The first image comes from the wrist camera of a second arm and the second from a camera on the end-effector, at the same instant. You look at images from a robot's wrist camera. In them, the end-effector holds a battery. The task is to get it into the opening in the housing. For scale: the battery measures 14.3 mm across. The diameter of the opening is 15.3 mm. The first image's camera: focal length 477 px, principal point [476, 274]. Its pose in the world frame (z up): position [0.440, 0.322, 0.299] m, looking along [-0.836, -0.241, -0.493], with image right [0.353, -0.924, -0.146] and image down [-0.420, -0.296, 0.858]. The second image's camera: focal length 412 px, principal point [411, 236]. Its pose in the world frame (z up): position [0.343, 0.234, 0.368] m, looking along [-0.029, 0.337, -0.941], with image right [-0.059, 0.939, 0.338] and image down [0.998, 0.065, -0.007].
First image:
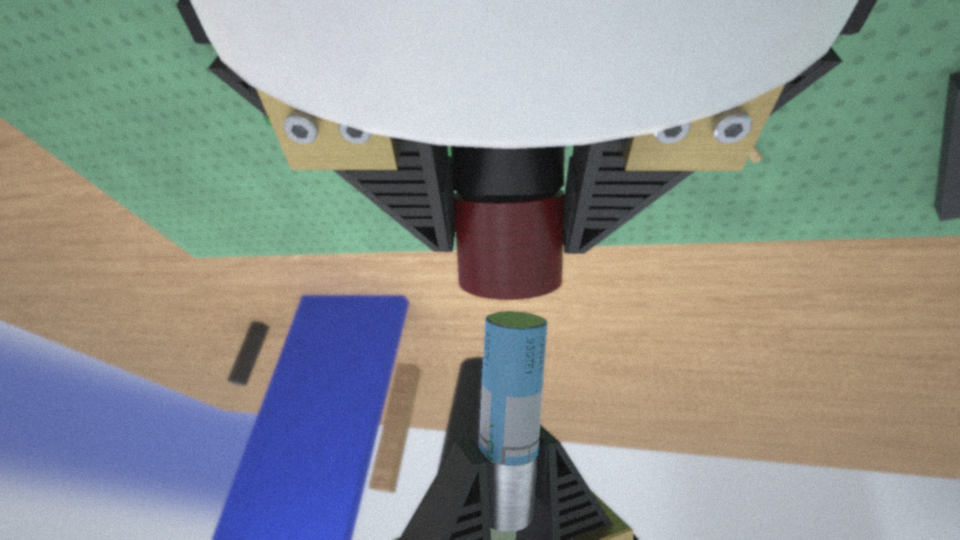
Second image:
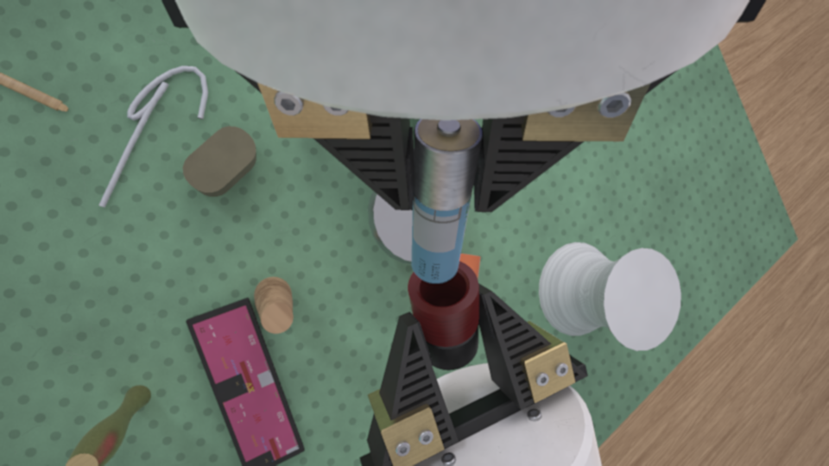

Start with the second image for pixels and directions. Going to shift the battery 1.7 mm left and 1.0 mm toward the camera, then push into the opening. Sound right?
No. That move goes the wrong way. Swing the battery's back end 7° left and 6° away from the camera, pivoting on its tip. Shift the battery 1.7 mm right and 1.0 mm toward the camera. Then push it straight in.
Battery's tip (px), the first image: [516, 318]
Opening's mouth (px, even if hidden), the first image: [510, 280]
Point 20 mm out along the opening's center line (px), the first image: [511, 361]
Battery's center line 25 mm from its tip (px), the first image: [510, 419]
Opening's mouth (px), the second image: [442, 285]
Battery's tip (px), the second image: [434, 263]
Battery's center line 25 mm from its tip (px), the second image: [440, 209]
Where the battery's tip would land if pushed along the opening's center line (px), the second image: [437, 283]
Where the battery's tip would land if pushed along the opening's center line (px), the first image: [515, 277]
